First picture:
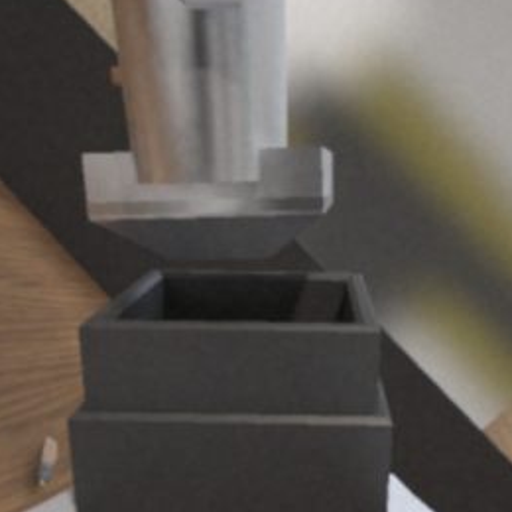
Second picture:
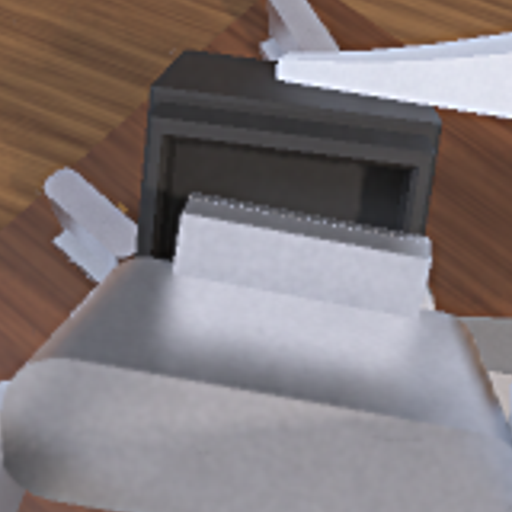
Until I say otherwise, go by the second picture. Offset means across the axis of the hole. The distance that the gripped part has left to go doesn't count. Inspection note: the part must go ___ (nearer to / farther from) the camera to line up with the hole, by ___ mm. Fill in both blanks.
Nearer to, 1.5 mm

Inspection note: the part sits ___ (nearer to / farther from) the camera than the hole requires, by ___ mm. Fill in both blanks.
Farther from, 1.5 mm

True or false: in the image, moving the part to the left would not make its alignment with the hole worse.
True

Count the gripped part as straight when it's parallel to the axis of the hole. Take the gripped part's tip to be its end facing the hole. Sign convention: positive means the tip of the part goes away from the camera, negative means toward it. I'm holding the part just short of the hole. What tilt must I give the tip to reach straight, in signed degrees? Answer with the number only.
2

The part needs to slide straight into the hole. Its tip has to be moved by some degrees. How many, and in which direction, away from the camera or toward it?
2 degrees, away from the camera.

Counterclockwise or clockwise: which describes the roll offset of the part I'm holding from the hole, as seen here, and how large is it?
Clockwise, 3°.

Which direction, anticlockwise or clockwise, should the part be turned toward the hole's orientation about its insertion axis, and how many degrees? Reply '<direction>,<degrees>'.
anticlockwise,3

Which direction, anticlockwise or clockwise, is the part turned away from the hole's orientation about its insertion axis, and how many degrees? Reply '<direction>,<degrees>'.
clockwise,3

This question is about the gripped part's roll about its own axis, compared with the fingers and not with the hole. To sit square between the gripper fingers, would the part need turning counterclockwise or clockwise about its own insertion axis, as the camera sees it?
Counterclockwise

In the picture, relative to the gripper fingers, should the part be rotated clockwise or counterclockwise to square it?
It should be rotated counterclockwise.

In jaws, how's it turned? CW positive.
+11°

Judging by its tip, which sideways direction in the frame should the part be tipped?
Left

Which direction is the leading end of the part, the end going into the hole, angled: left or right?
right
